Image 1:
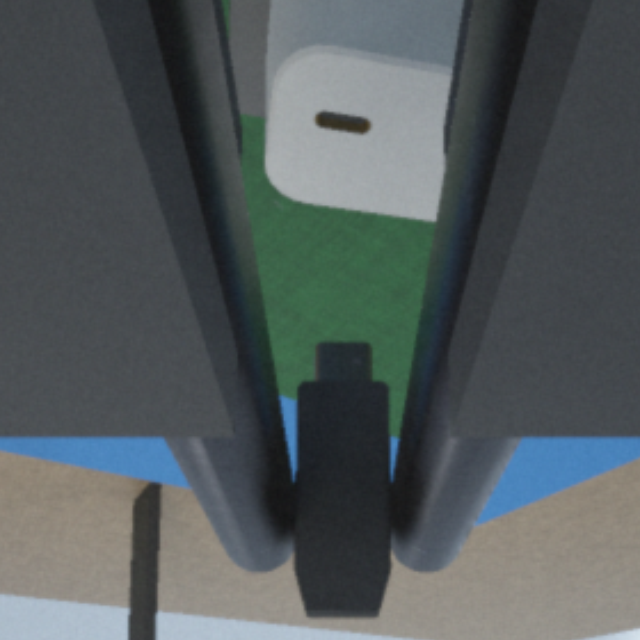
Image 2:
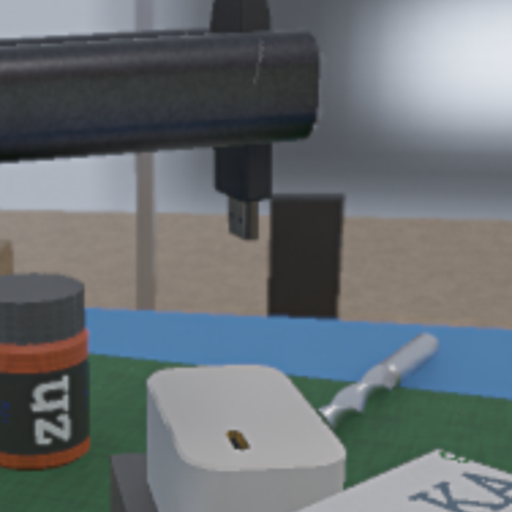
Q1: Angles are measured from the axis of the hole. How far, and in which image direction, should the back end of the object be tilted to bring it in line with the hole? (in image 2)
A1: 2° to the right
